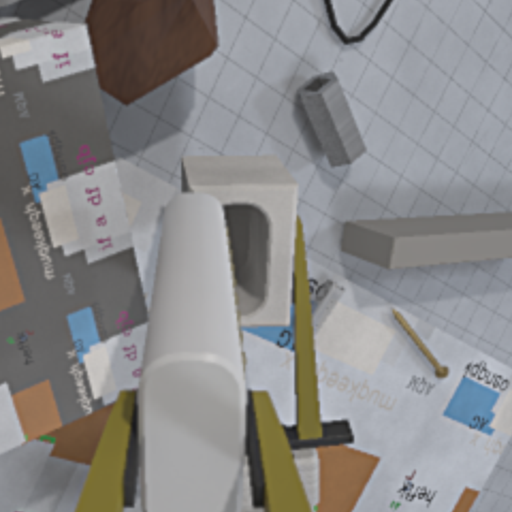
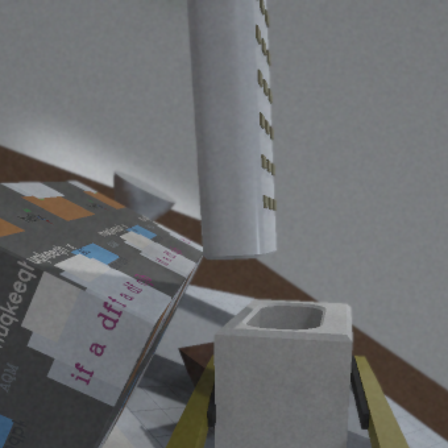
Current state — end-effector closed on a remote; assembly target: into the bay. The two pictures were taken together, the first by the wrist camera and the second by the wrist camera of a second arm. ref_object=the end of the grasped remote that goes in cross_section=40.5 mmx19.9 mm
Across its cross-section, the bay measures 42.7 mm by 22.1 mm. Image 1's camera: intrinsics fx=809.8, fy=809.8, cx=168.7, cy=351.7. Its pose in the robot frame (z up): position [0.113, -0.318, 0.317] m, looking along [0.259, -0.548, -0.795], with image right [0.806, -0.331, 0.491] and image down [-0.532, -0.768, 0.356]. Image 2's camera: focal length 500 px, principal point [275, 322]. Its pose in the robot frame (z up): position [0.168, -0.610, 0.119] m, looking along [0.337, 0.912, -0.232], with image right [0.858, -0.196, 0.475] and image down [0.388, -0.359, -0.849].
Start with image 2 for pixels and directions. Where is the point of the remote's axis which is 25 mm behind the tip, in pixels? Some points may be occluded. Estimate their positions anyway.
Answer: [238, 180]
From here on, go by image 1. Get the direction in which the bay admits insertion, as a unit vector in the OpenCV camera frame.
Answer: [-0.04, -0.43, 0.90]
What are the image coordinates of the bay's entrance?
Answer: [237, 262]
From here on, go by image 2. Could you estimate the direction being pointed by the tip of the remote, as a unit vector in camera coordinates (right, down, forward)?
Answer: [0.04, 0.98, 0.18]
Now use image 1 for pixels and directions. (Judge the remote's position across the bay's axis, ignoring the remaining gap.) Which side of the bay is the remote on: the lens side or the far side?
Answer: the lens side
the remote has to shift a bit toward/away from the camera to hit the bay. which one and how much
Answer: away, 14.4 mm
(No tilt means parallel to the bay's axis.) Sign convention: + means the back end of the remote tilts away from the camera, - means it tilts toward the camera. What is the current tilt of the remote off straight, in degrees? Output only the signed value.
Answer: -2
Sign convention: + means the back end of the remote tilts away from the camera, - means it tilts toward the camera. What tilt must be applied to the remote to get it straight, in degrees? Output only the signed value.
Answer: +2
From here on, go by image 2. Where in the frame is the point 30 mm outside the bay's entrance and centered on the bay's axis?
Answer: [290, 219]
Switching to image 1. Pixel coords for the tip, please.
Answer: [193, 252]
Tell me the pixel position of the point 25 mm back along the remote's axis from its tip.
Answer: [193, 275]
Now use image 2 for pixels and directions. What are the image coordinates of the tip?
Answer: [242, 256]
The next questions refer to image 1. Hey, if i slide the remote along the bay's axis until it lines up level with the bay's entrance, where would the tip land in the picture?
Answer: [190, 236]
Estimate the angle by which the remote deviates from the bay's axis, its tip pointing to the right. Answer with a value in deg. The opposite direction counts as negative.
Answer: 3
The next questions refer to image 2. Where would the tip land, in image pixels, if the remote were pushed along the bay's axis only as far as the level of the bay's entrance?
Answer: [242, 306]
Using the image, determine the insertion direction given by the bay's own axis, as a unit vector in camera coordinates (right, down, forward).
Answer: [-0.02, 0.98, 0.21]
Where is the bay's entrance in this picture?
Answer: [287, 314]
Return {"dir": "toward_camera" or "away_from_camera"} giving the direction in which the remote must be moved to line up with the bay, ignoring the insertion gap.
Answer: {"dir": "toward_camera"}
